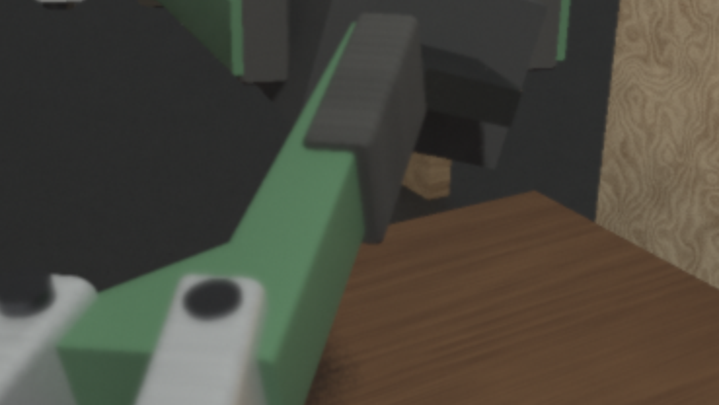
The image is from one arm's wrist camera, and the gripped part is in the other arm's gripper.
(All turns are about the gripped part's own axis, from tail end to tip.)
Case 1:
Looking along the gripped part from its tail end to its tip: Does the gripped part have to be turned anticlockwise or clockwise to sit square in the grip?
clockwise

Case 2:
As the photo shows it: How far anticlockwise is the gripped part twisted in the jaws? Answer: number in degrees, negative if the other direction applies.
-15.9

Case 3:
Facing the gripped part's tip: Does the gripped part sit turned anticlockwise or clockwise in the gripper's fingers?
clockwise

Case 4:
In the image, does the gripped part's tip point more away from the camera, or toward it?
toward
